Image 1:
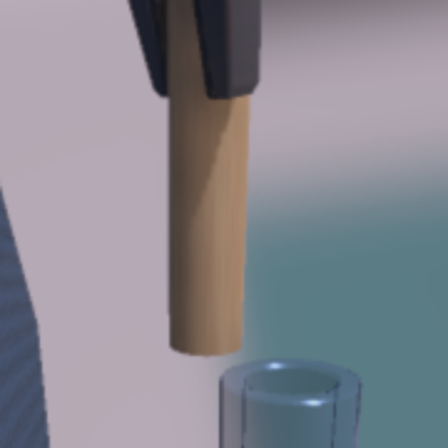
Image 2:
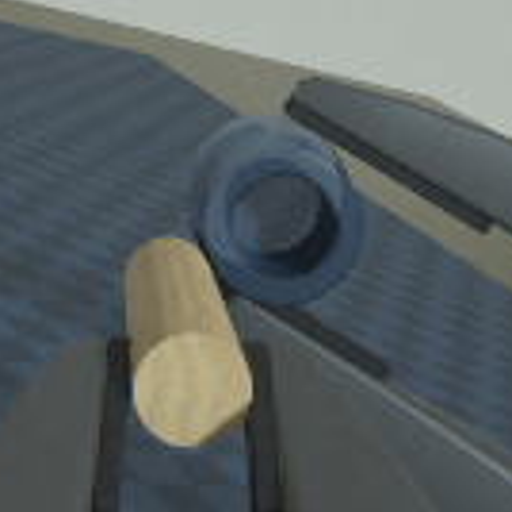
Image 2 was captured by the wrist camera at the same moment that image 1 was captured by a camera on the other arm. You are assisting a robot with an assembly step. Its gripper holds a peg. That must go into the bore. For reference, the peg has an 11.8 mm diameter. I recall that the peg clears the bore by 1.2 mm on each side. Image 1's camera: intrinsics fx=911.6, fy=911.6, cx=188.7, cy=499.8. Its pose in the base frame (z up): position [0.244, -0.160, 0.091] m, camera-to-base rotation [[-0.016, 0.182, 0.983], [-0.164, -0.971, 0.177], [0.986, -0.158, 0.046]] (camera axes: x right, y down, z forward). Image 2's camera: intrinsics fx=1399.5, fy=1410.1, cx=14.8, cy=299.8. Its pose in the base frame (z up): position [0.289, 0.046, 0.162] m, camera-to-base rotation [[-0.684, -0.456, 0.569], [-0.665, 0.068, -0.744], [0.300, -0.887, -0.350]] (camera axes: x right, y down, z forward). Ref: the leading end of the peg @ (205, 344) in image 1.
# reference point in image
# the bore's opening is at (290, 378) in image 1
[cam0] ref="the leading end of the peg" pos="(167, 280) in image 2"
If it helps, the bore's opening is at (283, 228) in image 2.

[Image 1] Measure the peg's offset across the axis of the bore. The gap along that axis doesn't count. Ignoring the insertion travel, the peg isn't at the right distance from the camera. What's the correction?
Bring it closer to the camera.
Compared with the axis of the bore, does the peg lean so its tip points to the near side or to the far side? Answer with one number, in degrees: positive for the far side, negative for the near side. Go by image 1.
2
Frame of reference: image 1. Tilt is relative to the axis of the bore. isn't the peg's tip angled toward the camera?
no
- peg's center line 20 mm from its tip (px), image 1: (207, 217)
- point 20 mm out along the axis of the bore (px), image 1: (296, 243)
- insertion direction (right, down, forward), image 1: [0.01, 0.90, 0.43]
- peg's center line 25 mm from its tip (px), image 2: (177, 324)
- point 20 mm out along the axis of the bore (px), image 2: (299, 256)
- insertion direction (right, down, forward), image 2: [0.09, -0.22, 0.97]
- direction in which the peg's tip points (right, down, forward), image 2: [0.06, -0.22, 0.97]
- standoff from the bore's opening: 2.1 mm
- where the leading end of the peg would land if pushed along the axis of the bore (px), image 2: (167, 276)
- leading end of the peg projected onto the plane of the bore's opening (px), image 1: (205, 357)
